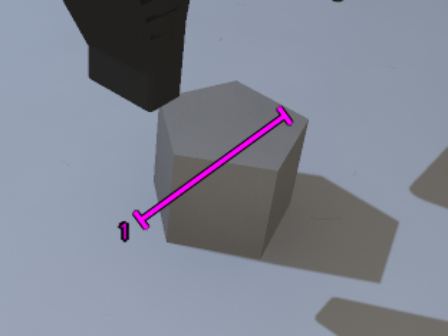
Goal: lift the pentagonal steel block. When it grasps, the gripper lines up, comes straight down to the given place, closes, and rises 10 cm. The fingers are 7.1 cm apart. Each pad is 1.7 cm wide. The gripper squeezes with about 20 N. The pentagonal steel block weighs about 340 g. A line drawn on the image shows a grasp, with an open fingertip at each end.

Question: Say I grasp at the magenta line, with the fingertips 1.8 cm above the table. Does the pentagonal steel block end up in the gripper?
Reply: Yes
